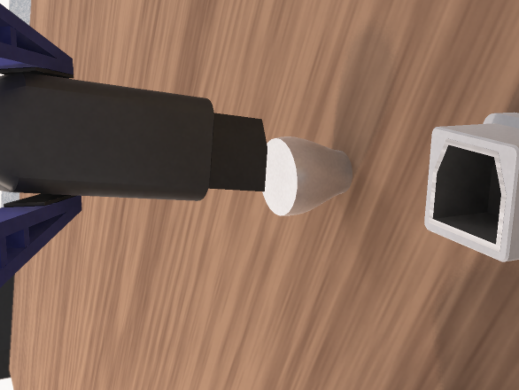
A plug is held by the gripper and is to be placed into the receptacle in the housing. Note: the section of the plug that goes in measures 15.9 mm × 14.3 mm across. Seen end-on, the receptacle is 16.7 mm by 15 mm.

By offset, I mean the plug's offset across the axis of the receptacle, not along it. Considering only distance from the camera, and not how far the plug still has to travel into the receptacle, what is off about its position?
It is too far from the camera

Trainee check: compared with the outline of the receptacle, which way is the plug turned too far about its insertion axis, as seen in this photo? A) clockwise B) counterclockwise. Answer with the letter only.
B

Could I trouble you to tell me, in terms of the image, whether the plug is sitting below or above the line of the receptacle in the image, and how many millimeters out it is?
Above, 10.6 mm

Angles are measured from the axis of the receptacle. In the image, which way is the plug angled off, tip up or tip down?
Tip down

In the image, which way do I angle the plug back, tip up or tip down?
Tip up

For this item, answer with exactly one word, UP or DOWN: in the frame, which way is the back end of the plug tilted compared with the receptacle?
UP

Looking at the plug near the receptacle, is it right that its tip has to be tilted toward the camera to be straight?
Yes

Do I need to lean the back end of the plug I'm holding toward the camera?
No.

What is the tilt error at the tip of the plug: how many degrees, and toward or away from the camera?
11° away from the camera
